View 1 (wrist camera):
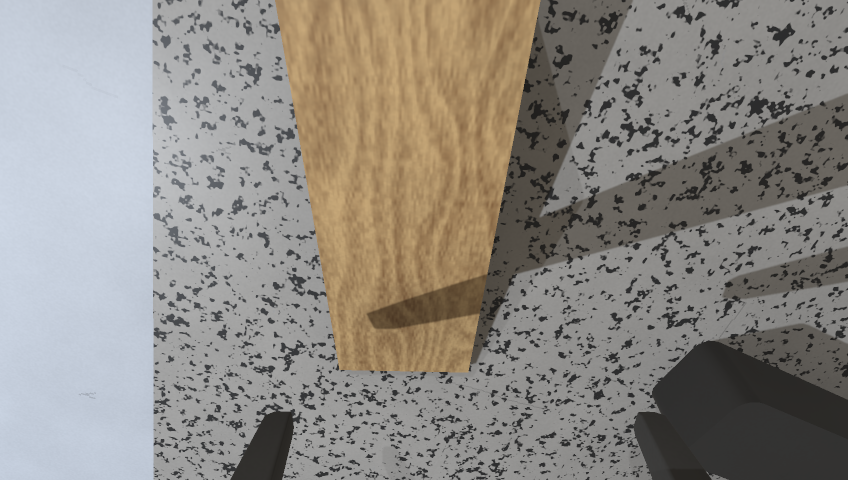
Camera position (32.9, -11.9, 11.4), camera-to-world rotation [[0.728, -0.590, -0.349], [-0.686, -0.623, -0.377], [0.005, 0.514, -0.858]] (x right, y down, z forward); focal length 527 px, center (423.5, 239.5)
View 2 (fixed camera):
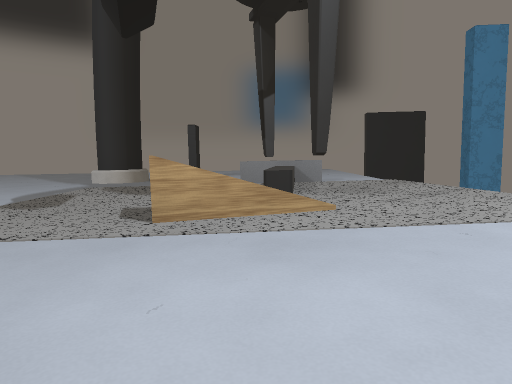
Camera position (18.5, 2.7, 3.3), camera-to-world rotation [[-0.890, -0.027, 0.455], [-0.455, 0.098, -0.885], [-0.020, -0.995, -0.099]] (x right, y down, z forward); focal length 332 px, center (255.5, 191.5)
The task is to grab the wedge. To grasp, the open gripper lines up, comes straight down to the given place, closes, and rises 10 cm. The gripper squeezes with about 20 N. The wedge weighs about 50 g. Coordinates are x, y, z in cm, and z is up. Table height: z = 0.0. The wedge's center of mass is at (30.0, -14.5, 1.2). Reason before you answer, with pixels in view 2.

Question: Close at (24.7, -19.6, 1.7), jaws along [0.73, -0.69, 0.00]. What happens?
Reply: Open fingertips: (299, 178) and (360, 184)
Their height above the table: 1.7 cm
Way in: clear.
Between the pads: nothing. They close 1.4 cm short of it.
Answer: The fingers miss it, and close on air.
